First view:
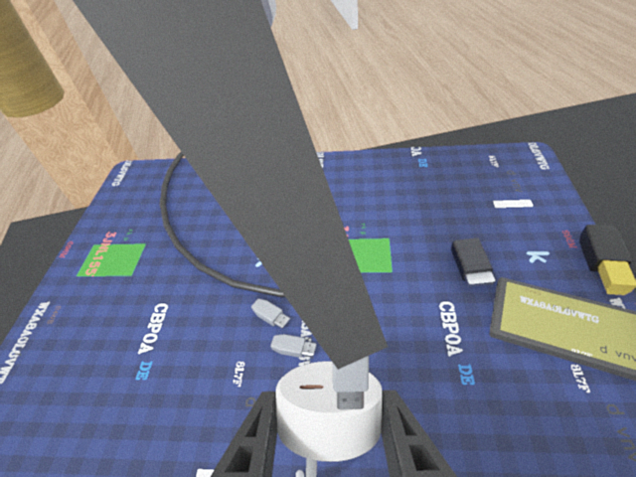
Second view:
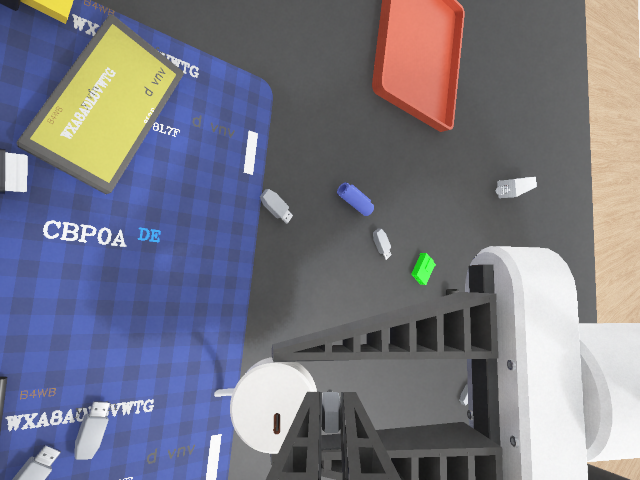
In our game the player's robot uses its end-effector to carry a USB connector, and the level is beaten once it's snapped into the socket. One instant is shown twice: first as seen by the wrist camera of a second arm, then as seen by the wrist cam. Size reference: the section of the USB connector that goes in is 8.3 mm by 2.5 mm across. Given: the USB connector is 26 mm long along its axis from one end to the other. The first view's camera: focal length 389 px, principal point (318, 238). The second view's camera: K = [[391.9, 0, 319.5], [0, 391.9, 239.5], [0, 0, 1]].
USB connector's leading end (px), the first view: (350, 407)
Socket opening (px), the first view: (311, 387)
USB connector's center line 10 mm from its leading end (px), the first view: (350, 376)
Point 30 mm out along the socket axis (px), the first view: (310, 306)
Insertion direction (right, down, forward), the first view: [0.01, 0.99, 0.15]
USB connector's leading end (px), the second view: (329, 399)
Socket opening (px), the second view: (276, 423)
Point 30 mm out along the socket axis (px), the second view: (267, 453)
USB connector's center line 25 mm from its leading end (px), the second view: (331, 420)
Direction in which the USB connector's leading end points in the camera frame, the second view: [0.00, 0.10, 1.00]
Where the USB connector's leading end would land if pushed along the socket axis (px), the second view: (329, 395)
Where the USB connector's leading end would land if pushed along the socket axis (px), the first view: (350, 426)
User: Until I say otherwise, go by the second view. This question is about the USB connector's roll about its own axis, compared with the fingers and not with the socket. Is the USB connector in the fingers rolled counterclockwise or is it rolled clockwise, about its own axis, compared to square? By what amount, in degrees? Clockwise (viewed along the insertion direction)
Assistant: 0°
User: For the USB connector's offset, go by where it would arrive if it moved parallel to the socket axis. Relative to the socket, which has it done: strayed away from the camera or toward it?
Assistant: toward
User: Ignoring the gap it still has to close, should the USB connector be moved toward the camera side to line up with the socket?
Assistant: No
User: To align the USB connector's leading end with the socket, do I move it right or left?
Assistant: Left
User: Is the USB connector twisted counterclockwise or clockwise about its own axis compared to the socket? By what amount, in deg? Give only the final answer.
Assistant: 0°
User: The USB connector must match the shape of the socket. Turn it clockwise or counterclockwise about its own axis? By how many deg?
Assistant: 0°
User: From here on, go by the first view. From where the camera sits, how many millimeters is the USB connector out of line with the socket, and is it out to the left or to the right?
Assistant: 13 mm, to the right
